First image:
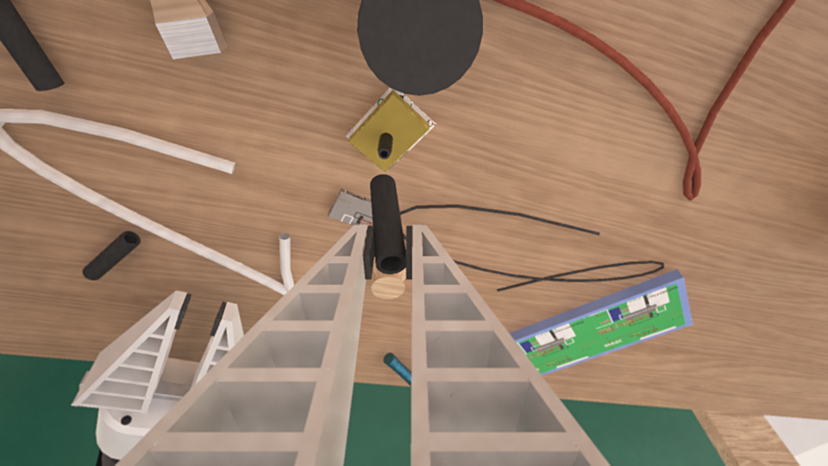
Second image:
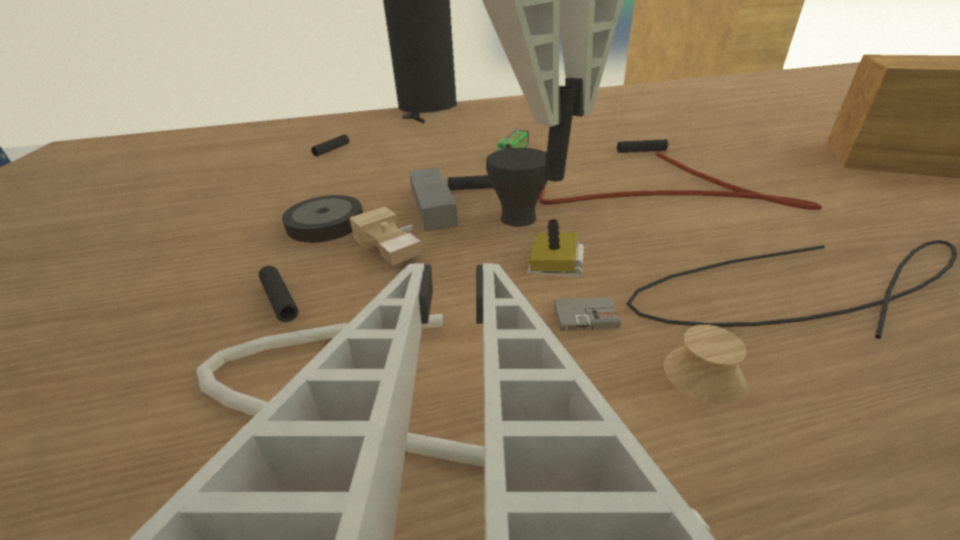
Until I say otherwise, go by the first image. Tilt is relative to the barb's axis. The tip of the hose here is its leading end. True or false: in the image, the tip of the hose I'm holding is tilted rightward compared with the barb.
False
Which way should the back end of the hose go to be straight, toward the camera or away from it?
Toward the camera, by 5°.
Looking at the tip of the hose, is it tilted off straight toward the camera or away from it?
Toward
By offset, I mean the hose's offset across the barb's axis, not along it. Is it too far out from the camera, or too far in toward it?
Too far out from the camera, 1 mm.
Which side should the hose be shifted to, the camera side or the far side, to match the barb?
The camera side, 1 mm.
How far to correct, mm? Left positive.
1 mm
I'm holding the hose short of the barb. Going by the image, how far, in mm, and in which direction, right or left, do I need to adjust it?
1 mm, left
